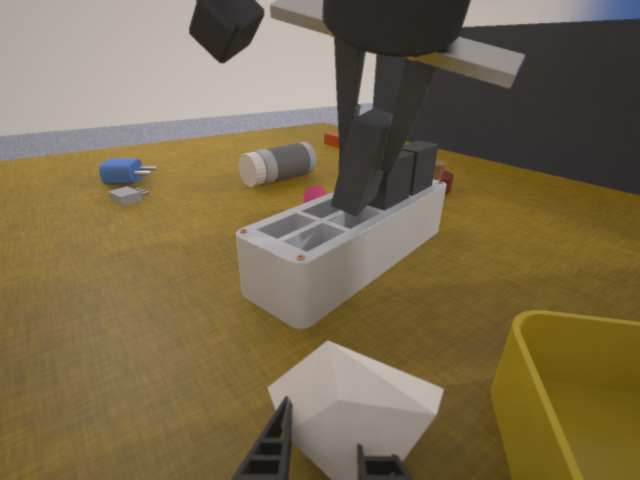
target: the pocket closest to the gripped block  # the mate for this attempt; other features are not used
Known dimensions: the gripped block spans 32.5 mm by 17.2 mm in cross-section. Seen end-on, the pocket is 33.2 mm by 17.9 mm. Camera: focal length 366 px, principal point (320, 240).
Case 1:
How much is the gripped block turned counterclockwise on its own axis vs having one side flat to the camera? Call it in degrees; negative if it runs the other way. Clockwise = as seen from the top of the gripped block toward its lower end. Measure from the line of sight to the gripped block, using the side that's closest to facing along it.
-16
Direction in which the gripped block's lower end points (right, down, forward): [-0.19, 0.78, 0.59]

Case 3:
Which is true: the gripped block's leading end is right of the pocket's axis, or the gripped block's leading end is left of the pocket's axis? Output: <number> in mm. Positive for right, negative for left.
-0.9

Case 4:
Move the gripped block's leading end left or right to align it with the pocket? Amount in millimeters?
Right, 0.9 mm
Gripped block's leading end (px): (354, 201)
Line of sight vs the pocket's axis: 67°
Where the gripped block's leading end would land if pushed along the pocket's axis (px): (353, 217)

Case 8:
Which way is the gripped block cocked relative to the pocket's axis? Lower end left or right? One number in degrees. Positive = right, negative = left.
-11

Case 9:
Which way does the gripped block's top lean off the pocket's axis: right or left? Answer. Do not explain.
Right
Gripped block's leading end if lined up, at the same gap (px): (355, 200)

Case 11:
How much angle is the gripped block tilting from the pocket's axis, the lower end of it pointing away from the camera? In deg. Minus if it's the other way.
9

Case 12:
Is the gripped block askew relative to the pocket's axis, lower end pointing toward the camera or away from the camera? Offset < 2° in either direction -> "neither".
Away

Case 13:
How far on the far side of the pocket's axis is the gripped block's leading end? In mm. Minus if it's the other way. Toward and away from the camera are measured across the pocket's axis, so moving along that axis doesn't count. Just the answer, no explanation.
-0.9

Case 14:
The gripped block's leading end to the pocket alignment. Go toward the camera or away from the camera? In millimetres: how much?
Away, 0.9 mm
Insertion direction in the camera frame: [-0.01, 0.89, 0.46]
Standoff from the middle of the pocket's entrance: 10.7 mm
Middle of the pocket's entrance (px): (354, 216)

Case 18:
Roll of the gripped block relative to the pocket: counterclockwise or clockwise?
Counterclockwise

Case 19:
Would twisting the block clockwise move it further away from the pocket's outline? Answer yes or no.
No
